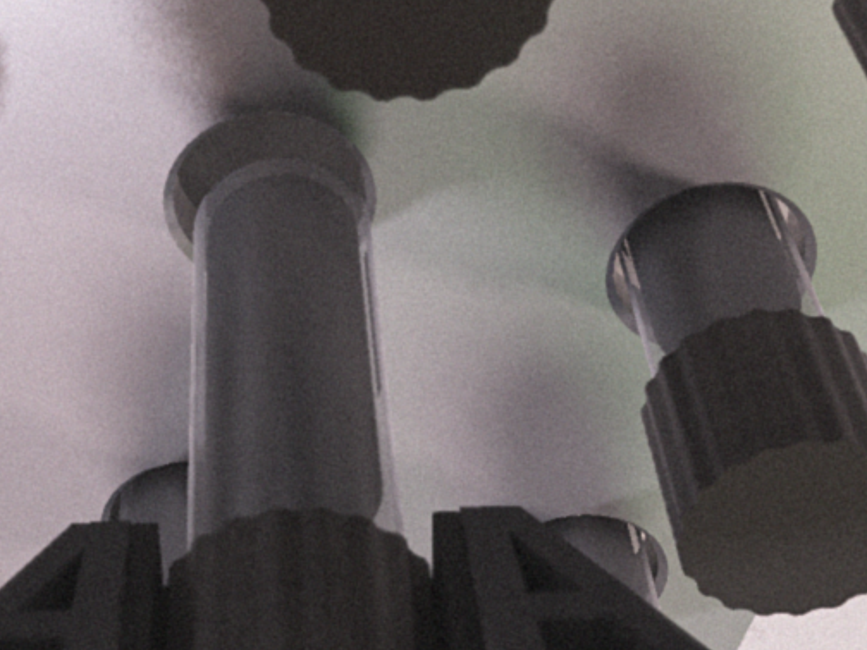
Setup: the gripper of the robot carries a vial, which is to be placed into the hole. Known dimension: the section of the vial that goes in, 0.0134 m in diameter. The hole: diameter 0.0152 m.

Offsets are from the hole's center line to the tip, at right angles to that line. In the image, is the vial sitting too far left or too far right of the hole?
Right
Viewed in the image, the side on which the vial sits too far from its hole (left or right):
Right
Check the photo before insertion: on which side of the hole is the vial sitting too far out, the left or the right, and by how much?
The right, 0.9 mm
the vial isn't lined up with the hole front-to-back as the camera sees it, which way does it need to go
back, away from the camera
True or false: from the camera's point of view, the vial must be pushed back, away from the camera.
True
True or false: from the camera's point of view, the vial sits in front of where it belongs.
True
